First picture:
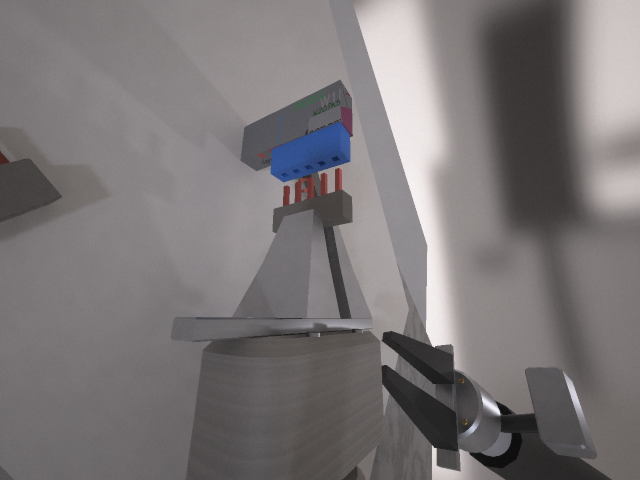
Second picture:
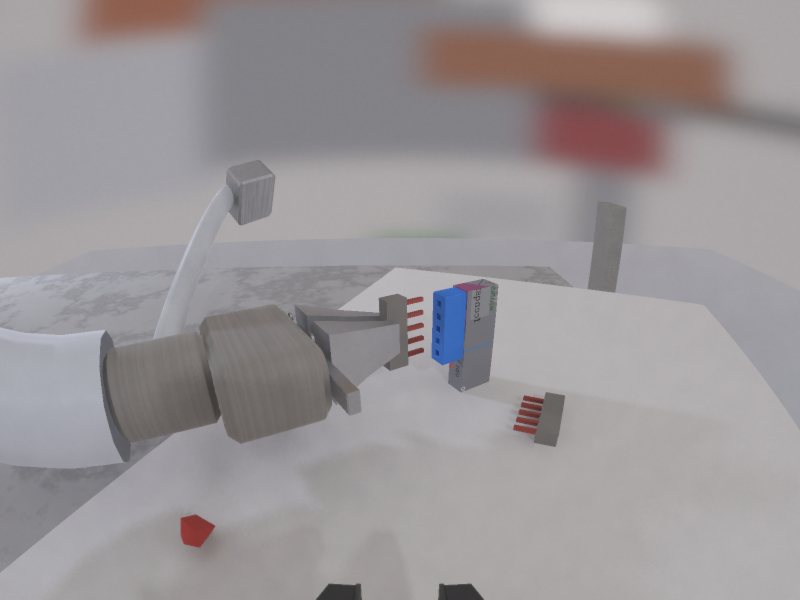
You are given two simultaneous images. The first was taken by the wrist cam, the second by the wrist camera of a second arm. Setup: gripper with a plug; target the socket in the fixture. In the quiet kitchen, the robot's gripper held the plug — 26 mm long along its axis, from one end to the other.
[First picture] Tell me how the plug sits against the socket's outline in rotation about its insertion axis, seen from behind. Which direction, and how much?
Counterclockwise, 3 degrees
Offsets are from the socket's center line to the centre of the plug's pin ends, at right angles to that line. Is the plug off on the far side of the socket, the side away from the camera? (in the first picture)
No
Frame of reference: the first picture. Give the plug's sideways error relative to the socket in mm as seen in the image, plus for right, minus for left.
+1 mm
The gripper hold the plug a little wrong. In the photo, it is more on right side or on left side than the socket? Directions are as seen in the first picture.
Right side
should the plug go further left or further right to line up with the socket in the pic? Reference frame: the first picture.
further left
